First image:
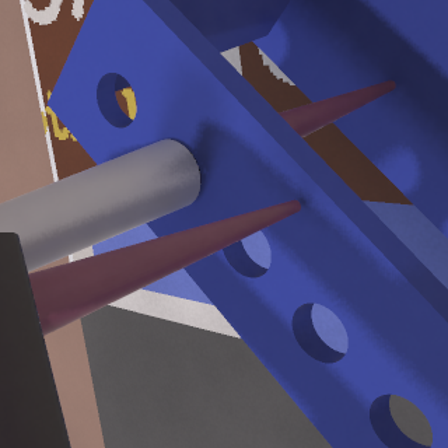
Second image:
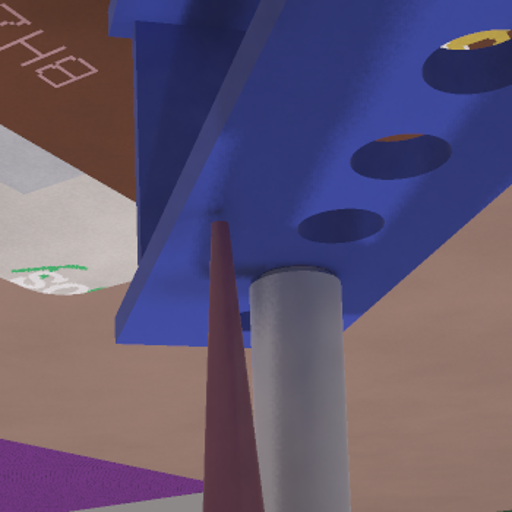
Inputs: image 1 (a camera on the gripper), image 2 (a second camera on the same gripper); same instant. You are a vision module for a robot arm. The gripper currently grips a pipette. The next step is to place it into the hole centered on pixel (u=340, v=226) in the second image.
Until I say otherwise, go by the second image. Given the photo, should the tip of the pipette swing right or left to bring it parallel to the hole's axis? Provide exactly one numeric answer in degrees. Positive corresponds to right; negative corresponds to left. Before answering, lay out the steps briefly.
Tip at [219, 223]
20 mm back along its center line: [228, 402]
If it were straight, that would be at [225, 400]
The difference has a component of 2.0 px right
At about 9.1 px/mm, that's 2.0 / 9.1 = 0.2 mm
Its back end leans asin(0.2 / 20) = 1° that way, so its tip points left
Answer: 1
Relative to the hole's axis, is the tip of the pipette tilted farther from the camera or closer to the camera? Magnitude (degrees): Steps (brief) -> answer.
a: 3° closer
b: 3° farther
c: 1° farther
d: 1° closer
If it were straight, the pipette would be seen about 68° from end-on
It's seen about 71° from end-on
Its back end leans 71 - 68 = 3° farther from the camera, so its tip points closer to the camera
Answer: a
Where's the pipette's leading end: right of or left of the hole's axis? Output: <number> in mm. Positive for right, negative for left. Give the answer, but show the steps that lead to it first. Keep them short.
Tip at [219, 223], hole at [340, 226]
Gap along the axis ≈ 1.4 mm
Pushed straight in, it lands at [219, 211]
Its miss has a component of 120.3 px left
Scale that way ≈ 8.85 px/mm
Offset = 120.3 / 8.85 = 13.6 mm
Answer: -13.6
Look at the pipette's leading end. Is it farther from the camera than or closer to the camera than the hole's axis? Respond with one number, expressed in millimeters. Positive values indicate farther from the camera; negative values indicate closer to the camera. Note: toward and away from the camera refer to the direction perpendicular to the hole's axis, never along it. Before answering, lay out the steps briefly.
The second image: tip at [219, 223], hole at [340, 226]
The first image: tip at [295, 205], hole at [245, 248]
Let g be the gap along the axis, d the offset away from the second image's camera, and s the offset to the right in the second image
s ≈ -13.6 mm
In the second image it looks -1.5 mm out along the axis: 0.93 g + 0.37 d + 0.02 s = -1.5
In the first image it looks -2.8 mm across the axis (down is positive): -0.8 d + 0.6 s = -2.8
Solving: g = 1.3 mm, d = -6.7 mm
Answer: -6.7
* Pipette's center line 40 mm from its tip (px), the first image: [70, 291]
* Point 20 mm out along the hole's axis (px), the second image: [347, 395]
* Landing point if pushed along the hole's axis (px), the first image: [302, 202]
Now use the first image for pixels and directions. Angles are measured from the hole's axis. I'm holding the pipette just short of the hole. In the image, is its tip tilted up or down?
Down
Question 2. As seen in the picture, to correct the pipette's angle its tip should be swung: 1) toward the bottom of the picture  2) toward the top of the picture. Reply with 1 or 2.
2
